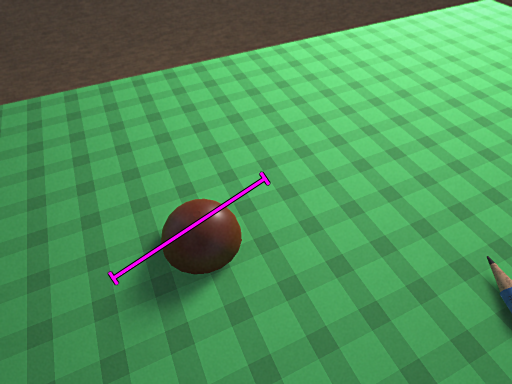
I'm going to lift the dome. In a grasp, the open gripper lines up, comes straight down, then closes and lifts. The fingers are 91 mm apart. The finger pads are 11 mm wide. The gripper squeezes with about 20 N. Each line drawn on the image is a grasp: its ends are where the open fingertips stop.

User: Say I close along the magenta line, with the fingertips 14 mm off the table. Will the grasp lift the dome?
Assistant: No

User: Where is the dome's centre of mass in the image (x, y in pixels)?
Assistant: [200, 229]
